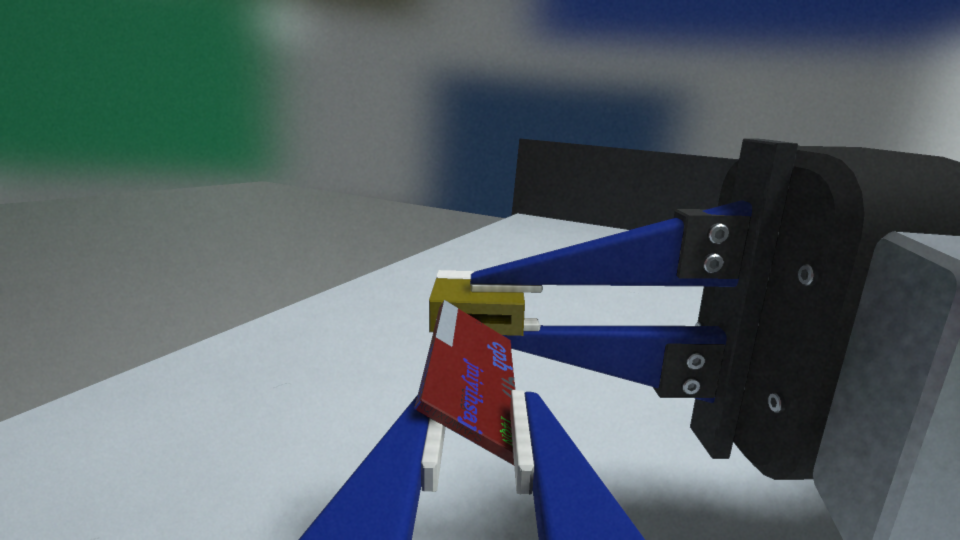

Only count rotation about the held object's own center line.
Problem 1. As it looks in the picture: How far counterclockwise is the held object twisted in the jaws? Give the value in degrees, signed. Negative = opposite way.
-32

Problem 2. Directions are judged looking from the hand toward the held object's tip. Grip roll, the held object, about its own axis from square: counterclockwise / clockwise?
clockwise

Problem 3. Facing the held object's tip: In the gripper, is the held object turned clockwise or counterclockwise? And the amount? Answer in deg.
counterclockwise, 32°

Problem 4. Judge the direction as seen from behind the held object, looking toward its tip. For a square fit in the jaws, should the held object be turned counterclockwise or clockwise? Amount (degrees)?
counterclockwise, 32°

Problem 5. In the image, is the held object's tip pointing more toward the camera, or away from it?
away
